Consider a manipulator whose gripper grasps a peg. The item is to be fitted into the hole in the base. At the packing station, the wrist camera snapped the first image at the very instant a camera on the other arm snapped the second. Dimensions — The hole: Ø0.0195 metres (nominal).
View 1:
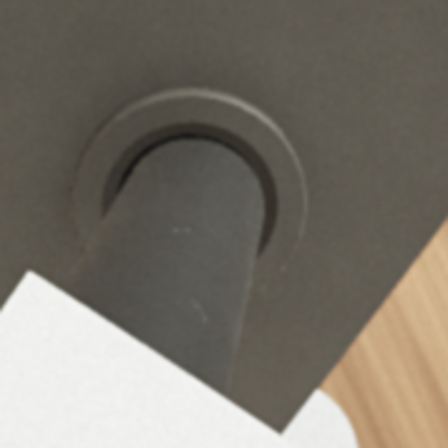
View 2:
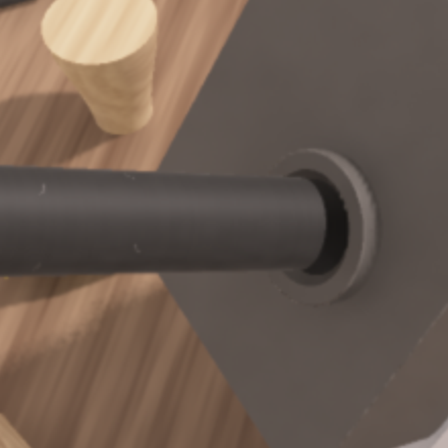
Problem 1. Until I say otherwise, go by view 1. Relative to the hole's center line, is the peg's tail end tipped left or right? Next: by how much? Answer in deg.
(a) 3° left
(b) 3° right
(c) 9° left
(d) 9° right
c

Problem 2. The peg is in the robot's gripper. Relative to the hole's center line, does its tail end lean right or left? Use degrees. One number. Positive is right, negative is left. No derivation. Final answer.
-9

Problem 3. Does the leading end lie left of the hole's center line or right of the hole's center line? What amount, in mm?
Right, 0.5 mm

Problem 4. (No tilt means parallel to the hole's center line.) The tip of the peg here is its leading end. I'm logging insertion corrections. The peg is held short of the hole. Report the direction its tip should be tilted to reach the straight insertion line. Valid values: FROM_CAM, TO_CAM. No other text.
TO_CAM

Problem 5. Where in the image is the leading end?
(193, 207)

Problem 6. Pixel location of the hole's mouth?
(189, 207)

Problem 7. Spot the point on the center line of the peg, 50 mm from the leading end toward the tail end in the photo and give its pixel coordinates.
(137, 350)

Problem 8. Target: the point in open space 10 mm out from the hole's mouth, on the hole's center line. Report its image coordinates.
(195, 231)

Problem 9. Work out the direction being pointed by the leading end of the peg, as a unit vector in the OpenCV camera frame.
[0.15, -0.49, 0.86]

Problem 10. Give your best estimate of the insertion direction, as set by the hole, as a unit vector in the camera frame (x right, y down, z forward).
[-0.02, -0.51, 0.86]

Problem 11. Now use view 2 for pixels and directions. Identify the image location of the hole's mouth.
(306, 227)

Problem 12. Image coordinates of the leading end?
(297, 223)

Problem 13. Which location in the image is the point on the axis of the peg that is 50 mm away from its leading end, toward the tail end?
(57, 221)

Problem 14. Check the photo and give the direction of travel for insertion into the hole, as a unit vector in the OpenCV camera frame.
[0.69, -0.01, 0.72]

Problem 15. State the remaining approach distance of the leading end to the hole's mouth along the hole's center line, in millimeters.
2.9 mm

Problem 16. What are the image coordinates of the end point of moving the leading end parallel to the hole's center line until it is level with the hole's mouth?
(308, 222)

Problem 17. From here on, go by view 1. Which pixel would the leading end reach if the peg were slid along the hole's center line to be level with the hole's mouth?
(192, 200)
